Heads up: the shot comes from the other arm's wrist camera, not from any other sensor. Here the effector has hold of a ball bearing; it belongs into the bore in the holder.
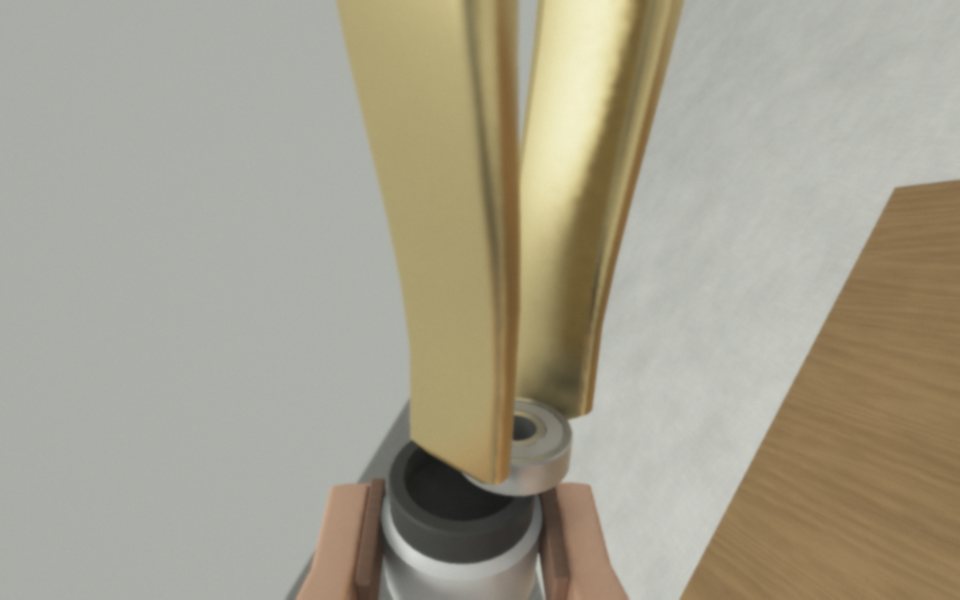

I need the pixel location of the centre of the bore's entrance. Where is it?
(462, 473)
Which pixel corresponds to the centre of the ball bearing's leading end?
(512, 456)
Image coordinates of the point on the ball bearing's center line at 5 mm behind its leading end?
(514, 431)
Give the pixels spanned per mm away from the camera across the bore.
4.6
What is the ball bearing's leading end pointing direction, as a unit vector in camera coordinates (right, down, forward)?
[-0.03, 0.92, 0.40]
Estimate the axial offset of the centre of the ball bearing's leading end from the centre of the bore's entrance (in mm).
1 mm
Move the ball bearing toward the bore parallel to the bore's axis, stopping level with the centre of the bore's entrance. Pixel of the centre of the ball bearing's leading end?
(512, 462)
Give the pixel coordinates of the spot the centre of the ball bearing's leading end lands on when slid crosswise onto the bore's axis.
(462, 467)
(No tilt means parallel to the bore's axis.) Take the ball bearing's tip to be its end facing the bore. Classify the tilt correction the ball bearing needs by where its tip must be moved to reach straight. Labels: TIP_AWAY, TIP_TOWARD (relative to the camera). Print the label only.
TIP_AWAY
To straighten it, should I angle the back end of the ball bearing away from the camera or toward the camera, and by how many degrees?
Toward the camera, 7.1 degrees
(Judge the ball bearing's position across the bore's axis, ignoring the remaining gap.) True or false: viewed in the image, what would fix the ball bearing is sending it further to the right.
False
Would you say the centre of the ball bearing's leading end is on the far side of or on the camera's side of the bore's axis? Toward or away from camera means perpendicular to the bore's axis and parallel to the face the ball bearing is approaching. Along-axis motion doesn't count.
far side
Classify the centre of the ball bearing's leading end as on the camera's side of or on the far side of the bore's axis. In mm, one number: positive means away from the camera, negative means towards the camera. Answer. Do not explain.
3
